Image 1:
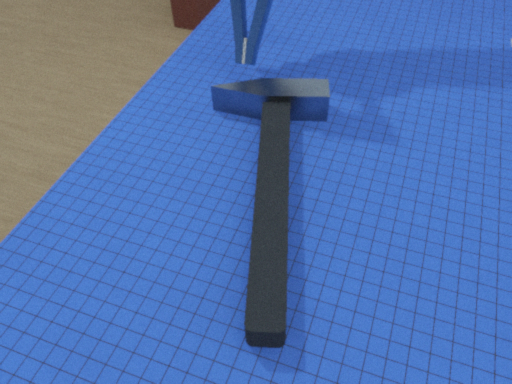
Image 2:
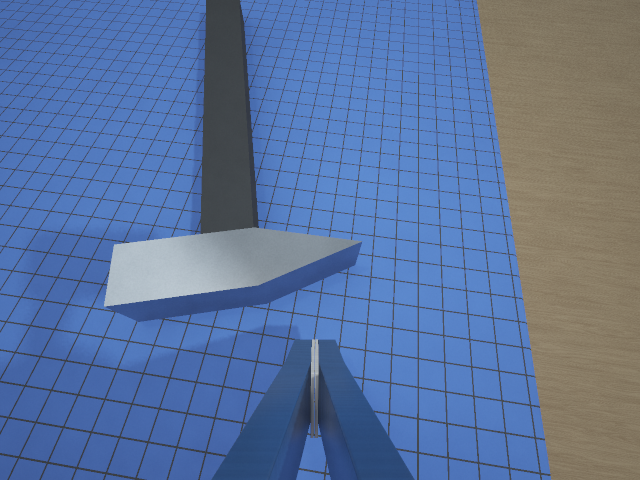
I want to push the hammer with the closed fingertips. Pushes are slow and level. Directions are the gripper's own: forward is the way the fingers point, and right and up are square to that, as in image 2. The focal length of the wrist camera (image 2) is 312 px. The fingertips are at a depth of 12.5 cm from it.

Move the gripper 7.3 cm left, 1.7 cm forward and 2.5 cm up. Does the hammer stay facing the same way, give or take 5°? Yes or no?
No
